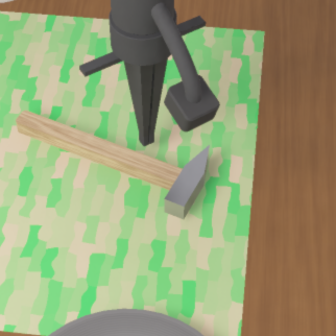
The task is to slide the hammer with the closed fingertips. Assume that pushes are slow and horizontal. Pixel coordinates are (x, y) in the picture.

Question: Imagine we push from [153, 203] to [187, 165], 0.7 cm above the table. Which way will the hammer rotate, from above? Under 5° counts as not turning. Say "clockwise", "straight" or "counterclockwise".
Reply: clockwise
